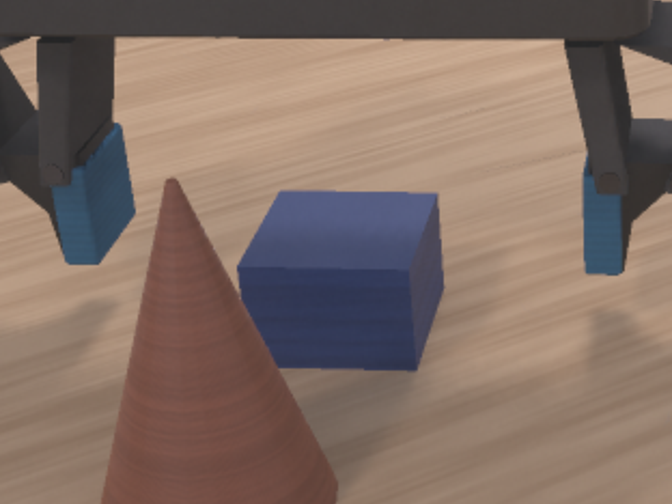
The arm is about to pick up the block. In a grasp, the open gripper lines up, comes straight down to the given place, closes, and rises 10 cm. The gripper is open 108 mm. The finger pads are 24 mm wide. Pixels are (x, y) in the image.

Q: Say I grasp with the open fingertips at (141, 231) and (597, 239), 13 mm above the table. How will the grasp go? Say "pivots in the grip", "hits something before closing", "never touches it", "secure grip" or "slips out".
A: secure grip
